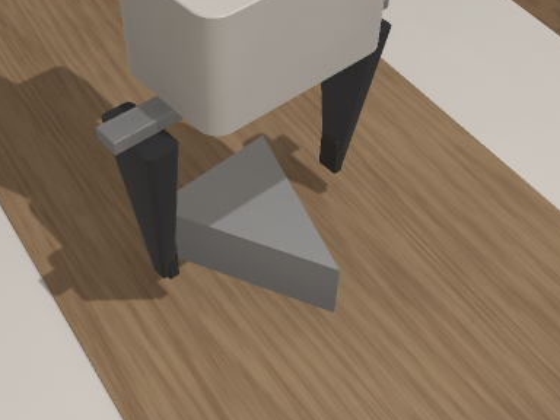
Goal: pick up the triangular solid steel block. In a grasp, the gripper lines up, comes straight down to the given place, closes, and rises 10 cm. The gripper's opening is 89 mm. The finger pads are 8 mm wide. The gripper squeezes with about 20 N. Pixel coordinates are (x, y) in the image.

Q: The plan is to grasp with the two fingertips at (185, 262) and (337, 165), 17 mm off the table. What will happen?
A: It's held firmly, and lifts cleanly.
